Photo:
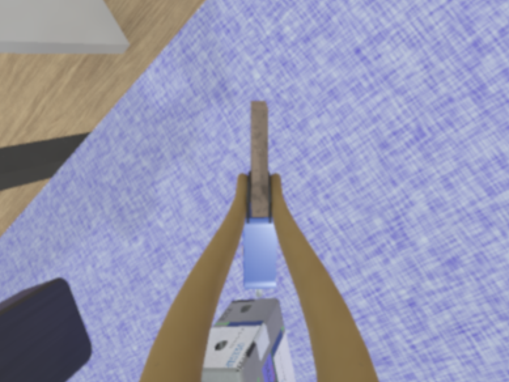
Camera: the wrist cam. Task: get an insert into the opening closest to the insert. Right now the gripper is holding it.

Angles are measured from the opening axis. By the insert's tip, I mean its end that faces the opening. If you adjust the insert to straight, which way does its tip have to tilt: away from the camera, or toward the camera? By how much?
Toward the camera, 15 degrees
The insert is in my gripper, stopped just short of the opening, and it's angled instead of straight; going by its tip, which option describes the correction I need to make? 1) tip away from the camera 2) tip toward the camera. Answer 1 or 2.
2
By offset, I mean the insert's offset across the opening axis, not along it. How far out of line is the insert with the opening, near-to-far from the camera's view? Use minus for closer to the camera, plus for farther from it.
-2.3 mm
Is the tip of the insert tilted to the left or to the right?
The tip is tilted to the left.
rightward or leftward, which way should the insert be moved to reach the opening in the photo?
leftward
